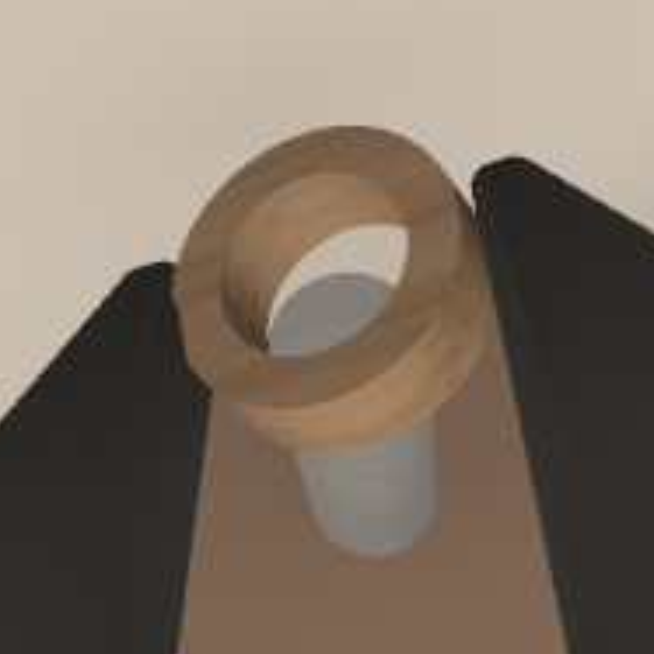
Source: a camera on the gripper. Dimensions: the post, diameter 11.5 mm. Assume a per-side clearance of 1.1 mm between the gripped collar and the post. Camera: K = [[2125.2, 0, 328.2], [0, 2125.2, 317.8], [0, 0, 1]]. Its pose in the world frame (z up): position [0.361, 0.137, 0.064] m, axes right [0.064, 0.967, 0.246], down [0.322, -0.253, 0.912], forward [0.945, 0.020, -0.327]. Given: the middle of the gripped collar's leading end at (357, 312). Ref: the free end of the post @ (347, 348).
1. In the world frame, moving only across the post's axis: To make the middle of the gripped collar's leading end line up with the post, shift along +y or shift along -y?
-y
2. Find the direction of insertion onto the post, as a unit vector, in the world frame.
[1.00, 0.00, 0.00]
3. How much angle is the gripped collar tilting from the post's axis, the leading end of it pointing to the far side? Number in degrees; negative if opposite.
-14
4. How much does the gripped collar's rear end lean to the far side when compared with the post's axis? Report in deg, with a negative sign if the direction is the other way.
+14
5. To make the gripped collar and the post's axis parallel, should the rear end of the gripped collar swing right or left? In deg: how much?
20° right
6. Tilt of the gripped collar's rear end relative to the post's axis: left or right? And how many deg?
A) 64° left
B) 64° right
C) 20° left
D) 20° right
C
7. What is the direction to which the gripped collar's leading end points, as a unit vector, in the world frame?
[0.91, 0.31, 0.26]
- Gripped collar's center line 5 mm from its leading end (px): (326, 278)
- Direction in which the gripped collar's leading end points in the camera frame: [0.42, 0.45, 0.79]
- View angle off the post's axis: 18°
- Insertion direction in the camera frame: [0.06, 0.32, 0.94]
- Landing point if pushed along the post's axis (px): (362, 343)
